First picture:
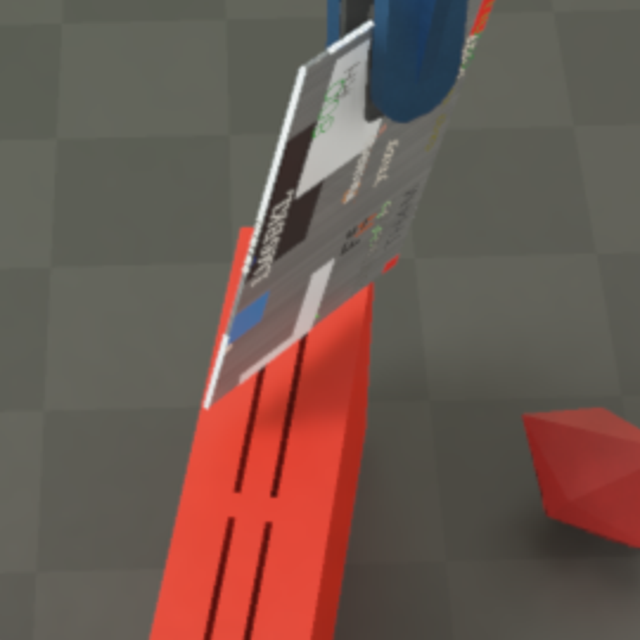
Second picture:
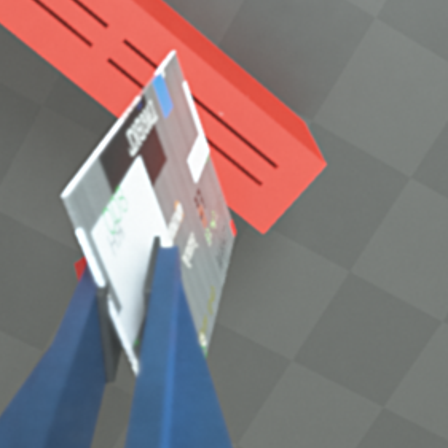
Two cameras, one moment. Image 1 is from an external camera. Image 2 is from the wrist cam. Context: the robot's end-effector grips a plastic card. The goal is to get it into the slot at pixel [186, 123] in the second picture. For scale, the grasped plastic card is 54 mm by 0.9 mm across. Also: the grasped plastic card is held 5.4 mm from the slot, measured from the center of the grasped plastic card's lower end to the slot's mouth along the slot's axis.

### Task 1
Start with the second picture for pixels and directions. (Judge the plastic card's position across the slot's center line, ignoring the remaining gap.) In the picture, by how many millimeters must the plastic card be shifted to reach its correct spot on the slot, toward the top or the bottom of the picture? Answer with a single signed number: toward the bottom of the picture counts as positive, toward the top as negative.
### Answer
-5.0 mm
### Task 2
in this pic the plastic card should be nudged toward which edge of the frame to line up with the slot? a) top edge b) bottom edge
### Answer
a
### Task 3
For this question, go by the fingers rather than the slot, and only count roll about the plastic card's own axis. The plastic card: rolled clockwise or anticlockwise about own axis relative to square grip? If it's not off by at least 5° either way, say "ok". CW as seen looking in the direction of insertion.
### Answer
anticlockwise
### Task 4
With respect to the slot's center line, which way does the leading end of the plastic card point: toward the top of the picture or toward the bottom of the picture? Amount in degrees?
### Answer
9° up
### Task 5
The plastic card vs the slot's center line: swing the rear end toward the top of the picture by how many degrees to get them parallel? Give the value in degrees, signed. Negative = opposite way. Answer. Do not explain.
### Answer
+9
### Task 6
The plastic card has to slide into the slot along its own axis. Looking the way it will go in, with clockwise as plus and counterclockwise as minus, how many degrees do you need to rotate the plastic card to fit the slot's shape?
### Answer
-33°
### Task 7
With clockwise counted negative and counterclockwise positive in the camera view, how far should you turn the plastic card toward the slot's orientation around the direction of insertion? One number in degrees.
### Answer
+33°
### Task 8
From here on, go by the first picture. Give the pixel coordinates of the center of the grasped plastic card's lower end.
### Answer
[303, 332]
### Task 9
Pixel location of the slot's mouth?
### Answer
[295, 380]
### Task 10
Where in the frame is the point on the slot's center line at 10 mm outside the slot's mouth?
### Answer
[296, 345]
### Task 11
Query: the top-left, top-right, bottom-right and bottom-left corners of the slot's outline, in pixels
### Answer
[311, 275], [318, 276], [278, 494], [270, 493]
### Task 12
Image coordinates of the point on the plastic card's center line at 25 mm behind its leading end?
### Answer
[332, 246]
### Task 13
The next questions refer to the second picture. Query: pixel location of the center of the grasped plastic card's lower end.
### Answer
[205, 145]
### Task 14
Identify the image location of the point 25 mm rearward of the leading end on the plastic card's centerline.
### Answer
[189, 184]
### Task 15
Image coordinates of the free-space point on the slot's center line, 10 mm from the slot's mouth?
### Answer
[184, 131]
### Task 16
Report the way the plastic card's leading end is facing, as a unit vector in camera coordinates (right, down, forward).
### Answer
[0.08, -0.37, 0.92]
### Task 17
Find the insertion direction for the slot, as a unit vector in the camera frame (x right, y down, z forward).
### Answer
[-0.05, -0.23, 0.97]
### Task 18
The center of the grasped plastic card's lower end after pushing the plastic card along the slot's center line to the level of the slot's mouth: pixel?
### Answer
[206, 141]
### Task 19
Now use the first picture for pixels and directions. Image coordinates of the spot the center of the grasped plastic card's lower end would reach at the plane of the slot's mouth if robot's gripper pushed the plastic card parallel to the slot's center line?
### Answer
[303, 351]
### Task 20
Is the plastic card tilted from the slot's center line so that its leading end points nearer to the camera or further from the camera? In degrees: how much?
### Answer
1° further
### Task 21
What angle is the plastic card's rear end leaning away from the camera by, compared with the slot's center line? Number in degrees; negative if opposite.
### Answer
-1
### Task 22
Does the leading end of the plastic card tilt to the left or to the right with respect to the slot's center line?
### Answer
left
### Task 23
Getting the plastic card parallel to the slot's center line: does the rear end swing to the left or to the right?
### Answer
left
